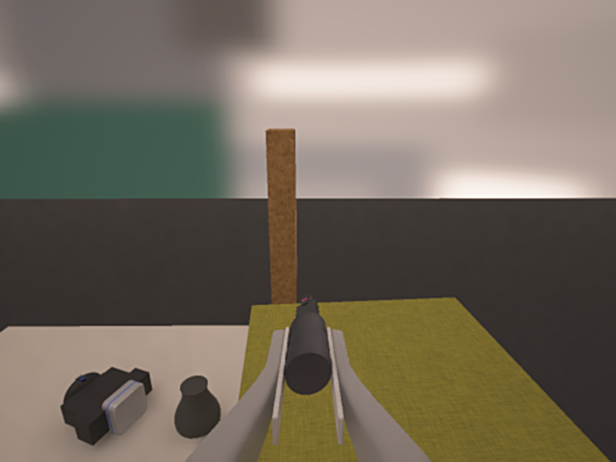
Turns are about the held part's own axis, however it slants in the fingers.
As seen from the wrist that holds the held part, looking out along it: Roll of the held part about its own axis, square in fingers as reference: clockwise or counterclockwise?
counterclockwise
